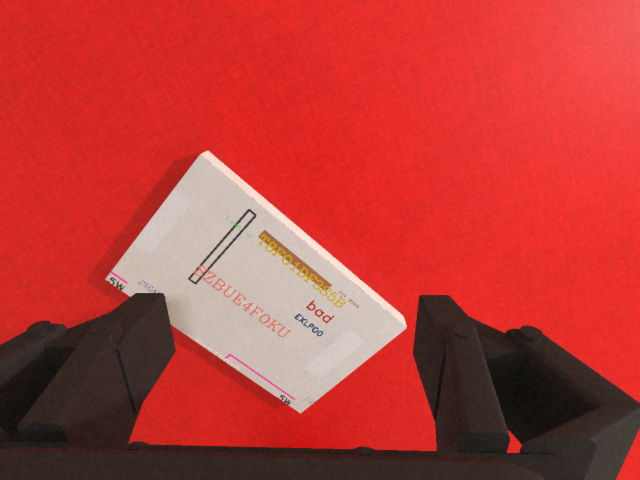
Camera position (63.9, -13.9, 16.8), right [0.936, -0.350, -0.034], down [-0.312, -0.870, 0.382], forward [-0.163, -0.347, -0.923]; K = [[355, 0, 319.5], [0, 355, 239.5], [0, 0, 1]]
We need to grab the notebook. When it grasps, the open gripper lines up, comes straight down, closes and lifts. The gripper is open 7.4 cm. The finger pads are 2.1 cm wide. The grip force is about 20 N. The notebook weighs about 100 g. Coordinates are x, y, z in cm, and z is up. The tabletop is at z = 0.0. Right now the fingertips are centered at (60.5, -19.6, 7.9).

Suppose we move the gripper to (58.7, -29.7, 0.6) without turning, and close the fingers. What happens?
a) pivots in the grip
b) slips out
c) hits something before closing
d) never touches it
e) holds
c

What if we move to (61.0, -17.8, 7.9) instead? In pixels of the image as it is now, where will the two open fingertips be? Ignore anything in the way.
(152, 270) and (414, 272)

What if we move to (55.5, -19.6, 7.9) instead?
(38, 365) and (262, 368)

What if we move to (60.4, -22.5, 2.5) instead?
(248, 305) and (404, 306)

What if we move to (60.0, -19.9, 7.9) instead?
(159, 337) and (399, 340)

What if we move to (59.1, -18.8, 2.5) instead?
(184, 244) and (351, 245)

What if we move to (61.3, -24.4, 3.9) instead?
(276, 349) and (441, 352)

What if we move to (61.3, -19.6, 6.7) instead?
(206, 295) and (430, 297)
